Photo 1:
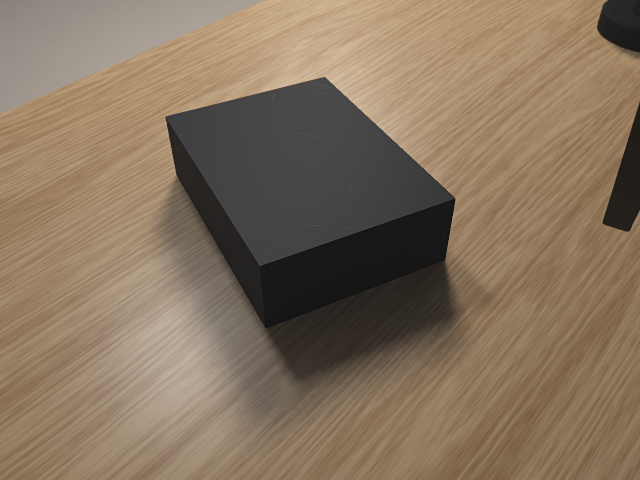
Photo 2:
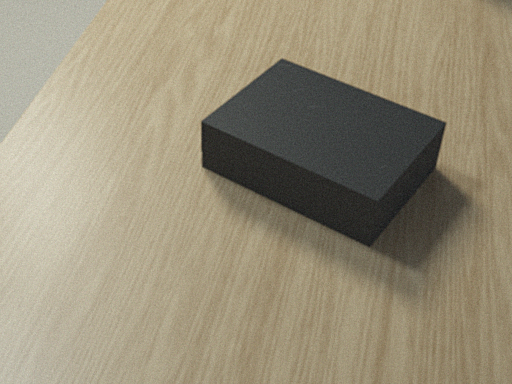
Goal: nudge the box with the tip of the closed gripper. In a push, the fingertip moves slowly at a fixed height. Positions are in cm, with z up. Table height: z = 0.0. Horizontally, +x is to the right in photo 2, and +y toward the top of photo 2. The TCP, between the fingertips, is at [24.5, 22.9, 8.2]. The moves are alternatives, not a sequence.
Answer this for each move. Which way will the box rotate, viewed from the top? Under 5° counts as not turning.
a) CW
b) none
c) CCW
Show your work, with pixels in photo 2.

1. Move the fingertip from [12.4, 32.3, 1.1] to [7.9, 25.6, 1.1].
Center of mass: [322, 145]
Path: [368, 108] to [317, 158]
The line of the push goes through the center of mass.
That leaves almost no lever to turn it.
Answer: b

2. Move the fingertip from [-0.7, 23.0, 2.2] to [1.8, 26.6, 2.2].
Center of mass: [322, 145]
Path: [202, 166] to [238, 136]
Looking along the push, its line passes 5.6 cm left of the center of mass.
Pushing on the left turns it clockwise.
Answer: a

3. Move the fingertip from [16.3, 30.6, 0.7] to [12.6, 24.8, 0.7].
Center of mass: [322, 145]
Path: [418, 126] to [380, 171]
Looking along the push, its line passes 4.4 cm left of the center of mass.
Pushing on the left turns it clockwise.
Answer: a

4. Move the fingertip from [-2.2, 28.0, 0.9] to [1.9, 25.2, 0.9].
Center of mass: [322, 145]
Path: [186, 138] to [238, 162]
Looking along the push, its line passes 4.1 cm right of the center of mass.
Pushing on the right turns it counterclockwise.
Answer: c

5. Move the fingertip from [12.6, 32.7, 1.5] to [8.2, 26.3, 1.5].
Center of mass: [322, 145]
Path: [371, 101] to [322, 148]
Looking along the push, its line passes 0.1 cm right of the center of mass.
That leaves almost no lever to turn it.
Answer: b

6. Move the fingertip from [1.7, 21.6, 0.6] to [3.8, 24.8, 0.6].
Center of mass: [322, 145]
Path: [235, 197] to [264, 169]
Looking along the push, its line passes 3.0 cm left of the center of mass.
Pushing on the left turns it clockwise.
Answer: a
